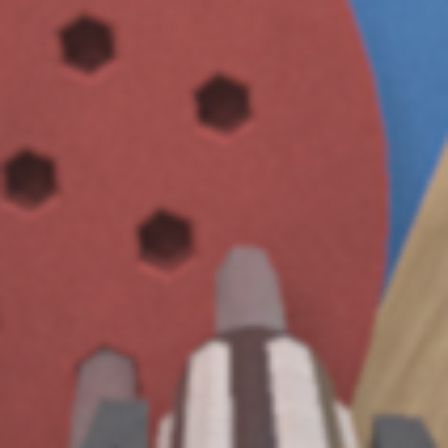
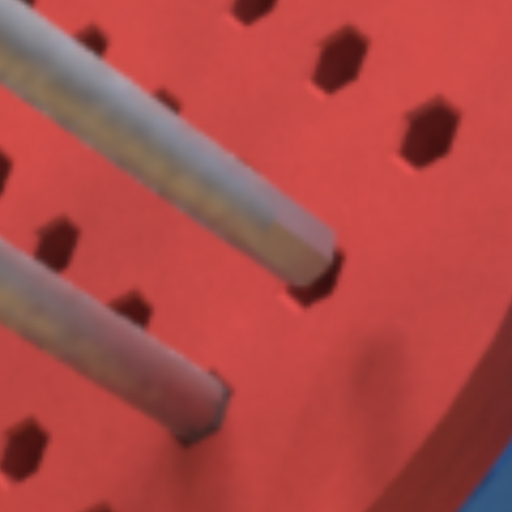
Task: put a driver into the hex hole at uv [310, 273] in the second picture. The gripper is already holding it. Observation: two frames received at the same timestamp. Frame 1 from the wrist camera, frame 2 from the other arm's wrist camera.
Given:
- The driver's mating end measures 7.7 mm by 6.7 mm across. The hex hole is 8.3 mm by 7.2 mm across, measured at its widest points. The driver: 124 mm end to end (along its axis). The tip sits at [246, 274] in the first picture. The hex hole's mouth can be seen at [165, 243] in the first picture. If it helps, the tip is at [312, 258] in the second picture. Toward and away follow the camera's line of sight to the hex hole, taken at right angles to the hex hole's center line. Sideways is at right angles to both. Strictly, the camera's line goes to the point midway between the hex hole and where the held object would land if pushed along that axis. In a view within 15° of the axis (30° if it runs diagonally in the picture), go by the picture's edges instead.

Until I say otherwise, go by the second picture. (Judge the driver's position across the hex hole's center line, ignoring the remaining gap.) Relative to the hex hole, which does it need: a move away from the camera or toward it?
away
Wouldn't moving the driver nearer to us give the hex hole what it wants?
No
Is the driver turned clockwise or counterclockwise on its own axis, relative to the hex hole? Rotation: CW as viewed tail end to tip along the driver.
Counterclockwise
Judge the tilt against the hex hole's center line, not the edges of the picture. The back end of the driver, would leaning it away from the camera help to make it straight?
No
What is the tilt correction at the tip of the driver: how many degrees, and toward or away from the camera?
3° away from the camera
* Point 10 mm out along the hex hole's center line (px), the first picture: [166, 258]
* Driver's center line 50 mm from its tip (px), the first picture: [251, 365]
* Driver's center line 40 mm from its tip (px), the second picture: [53, 74]
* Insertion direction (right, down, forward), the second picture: [0.72, 0.38, 0.58]
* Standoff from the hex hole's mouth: 10 mm
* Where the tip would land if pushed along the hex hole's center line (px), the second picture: [369, 299]
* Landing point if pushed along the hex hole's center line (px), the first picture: [242, 258]
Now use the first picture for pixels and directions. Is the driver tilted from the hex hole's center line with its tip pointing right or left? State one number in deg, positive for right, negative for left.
+2
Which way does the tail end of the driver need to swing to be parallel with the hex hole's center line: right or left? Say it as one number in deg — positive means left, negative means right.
-2
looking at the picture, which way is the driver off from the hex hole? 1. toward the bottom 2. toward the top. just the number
1
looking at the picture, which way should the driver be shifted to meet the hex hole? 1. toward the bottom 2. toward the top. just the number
2
